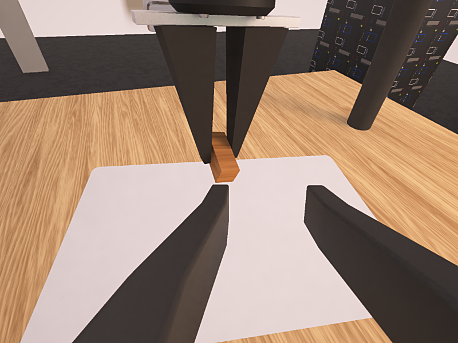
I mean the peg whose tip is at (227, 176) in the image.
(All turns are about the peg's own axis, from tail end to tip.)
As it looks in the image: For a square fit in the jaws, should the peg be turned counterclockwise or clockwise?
Counterclockwise
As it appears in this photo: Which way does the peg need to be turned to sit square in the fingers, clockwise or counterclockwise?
Counterclockwise
